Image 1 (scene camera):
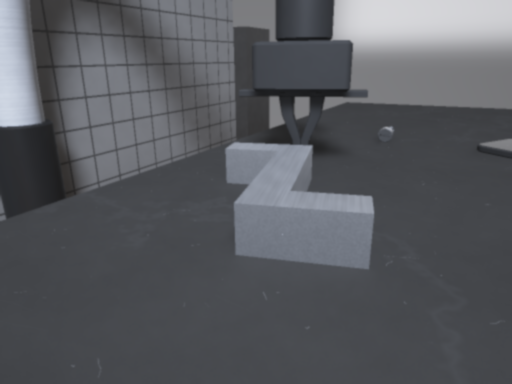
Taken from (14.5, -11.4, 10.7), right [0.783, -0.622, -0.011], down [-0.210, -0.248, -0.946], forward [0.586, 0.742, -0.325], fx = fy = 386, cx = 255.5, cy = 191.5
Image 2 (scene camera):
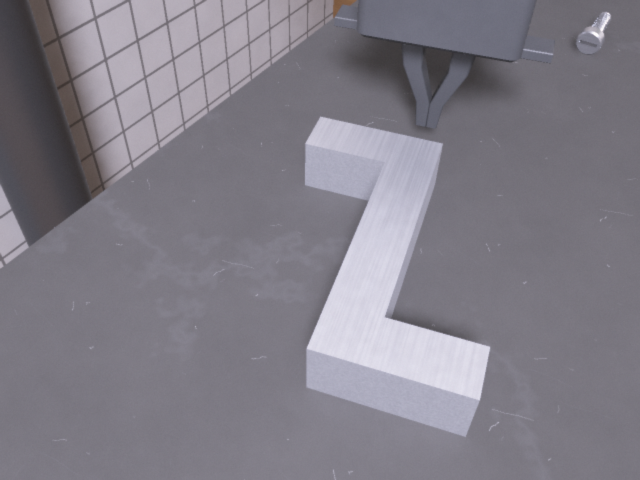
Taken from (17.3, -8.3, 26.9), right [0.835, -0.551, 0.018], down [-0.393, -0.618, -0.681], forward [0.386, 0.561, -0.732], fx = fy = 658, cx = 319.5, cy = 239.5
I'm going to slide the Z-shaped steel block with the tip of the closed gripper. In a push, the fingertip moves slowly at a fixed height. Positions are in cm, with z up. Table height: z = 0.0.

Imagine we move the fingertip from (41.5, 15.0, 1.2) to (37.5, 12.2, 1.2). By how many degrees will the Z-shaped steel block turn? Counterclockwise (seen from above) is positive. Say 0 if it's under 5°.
0
